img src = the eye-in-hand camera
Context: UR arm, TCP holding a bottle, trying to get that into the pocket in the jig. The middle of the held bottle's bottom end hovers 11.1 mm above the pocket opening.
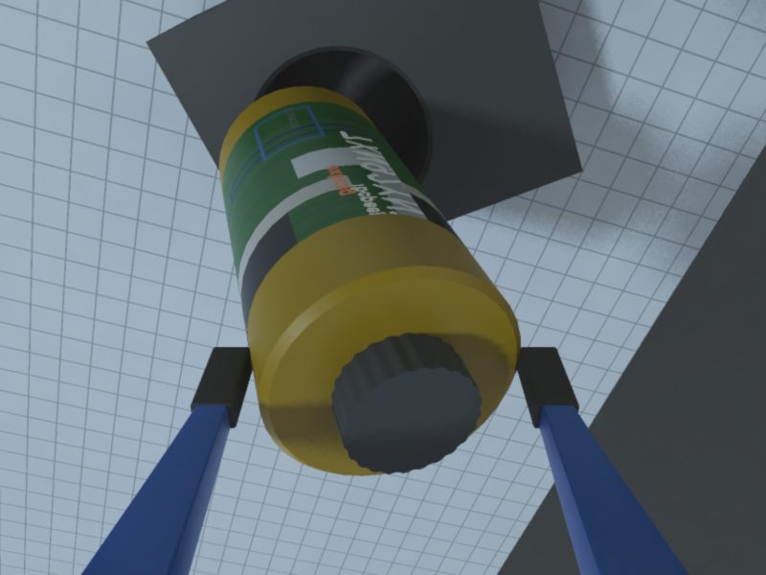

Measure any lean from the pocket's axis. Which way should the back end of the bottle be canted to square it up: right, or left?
It should be canted left.

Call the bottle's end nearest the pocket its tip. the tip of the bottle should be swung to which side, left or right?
right

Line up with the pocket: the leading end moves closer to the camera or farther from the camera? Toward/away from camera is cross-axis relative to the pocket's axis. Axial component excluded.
closer

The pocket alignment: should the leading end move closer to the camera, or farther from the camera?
closer
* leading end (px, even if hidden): x=302, y=166
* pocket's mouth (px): x=340, y=143
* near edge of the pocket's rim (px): x=364, y=55
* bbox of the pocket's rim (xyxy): [253, 51, 428, 223]
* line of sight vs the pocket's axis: 18°
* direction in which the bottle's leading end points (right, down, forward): [-0.28, -0.55, 0.79]
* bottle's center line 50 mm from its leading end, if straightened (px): x=285, y=218
